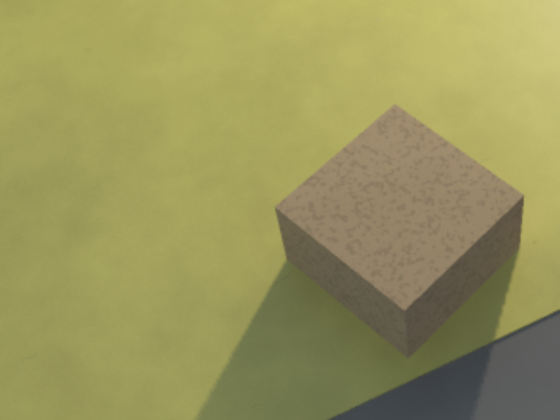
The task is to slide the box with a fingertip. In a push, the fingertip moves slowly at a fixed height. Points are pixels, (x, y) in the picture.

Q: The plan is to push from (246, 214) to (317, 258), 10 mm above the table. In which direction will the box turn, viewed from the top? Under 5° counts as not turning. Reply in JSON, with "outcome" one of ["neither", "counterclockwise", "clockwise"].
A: {"outcome": "counterclockwise"}
